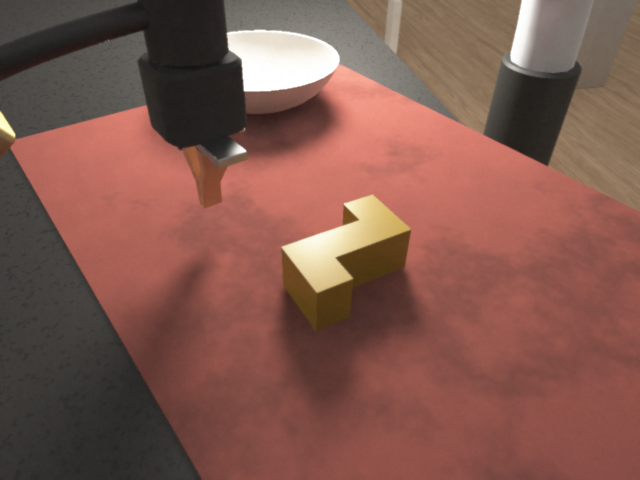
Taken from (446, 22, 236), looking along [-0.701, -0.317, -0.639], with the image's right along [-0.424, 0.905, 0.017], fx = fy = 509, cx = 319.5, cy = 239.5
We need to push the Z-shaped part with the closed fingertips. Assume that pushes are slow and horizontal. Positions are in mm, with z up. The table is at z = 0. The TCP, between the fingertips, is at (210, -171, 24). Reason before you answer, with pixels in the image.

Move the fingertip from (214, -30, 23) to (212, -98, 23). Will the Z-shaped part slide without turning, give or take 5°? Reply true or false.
Center of mass: (346, 257)
Path: (396, 267) to (301, 234)
The line of the push goes through the center of mass.
The fingertip meets that side 34° from head-on, so it slides along it, and the force ends up right of the center of mass.
That turns it counterclockwise.
Answer: false
